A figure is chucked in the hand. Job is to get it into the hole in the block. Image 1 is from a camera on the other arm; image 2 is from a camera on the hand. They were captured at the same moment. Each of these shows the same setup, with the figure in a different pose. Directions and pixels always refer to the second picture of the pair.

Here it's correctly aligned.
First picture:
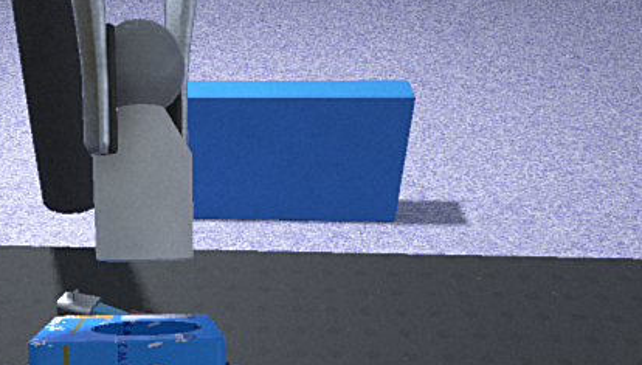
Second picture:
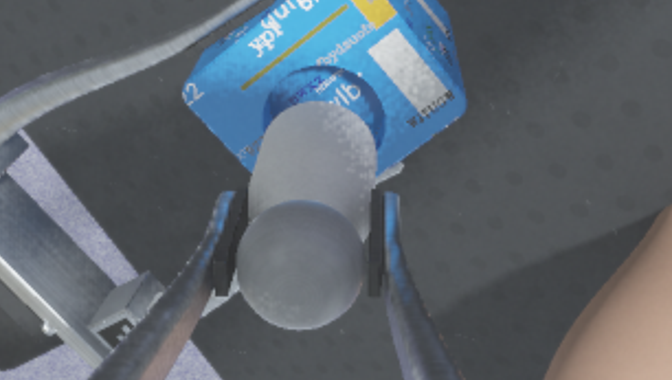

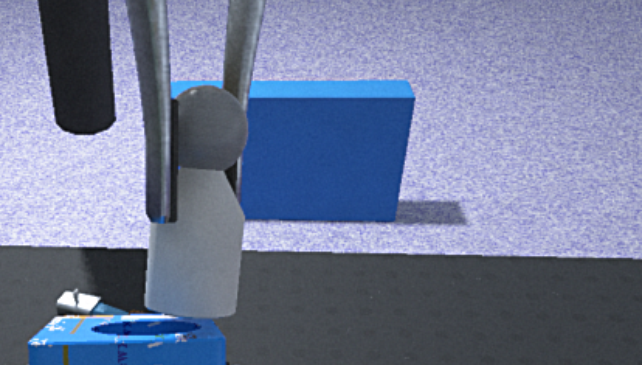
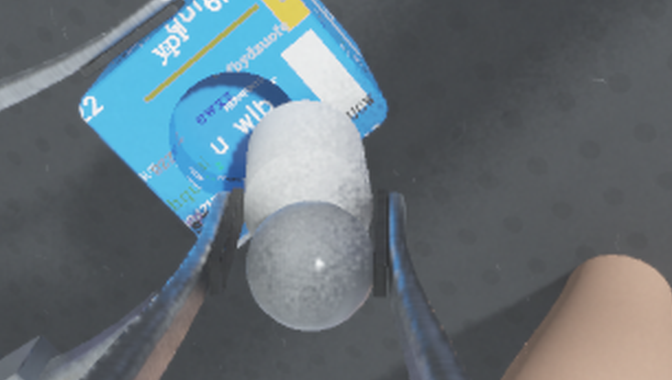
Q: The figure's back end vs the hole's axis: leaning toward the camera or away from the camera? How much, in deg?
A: Away, 8°
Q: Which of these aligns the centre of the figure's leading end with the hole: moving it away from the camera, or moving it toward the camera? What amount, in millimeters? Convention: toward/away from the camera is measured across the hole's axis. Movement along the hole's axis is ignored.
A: Toward, 2.9 mm
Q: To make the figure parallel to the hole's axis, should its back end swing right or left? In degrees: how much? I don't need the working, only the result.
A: Right, 1°
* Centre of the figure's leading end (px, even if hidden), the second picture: (305, 153)
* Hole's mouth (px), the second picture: (236, 136)
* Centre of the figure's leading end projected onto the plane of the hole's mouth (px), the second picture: (305, 148)
